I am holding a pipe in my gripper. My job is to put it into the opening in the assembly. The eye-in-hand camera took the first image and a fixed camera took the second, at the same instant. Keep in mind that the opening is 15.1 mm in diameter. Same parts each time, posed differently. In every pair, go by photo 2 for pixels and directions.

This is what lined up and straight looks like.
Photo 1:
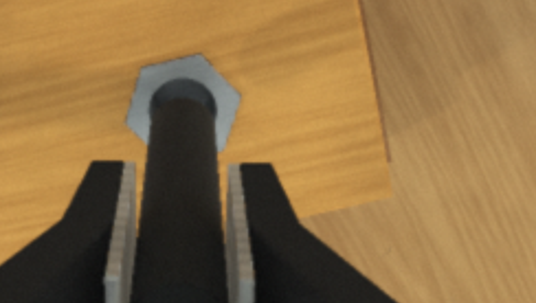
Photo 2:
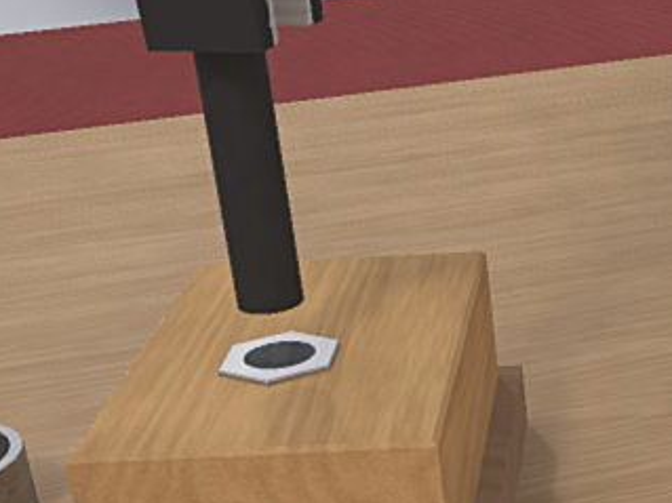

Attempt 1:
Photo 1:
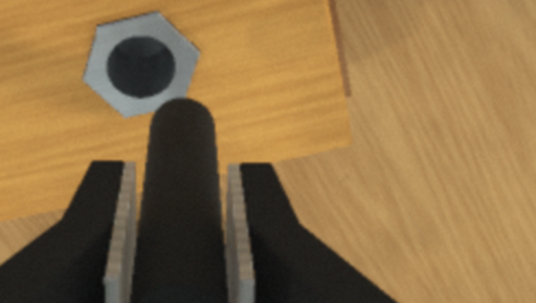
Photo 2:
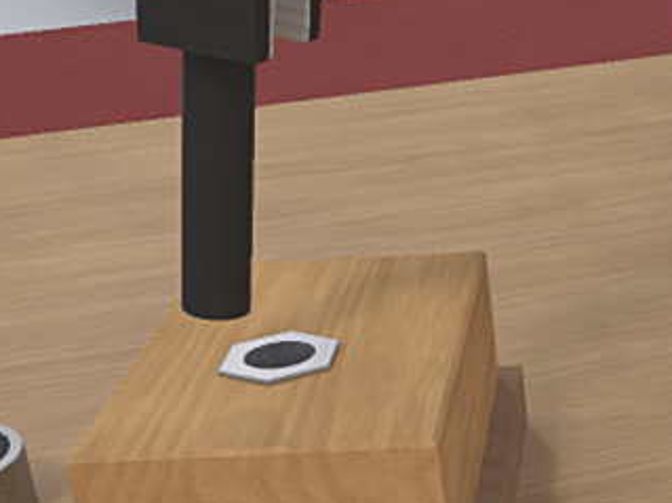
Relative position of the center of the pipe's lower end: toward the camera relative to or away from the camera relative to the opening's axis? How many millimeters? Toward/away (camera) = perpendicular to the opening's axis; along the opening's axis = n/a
Toward, 4 mm
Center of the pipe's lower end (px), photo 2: (216, 307)
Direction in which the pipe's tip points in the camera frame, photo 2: [-0.13, 0.88, 0.45]
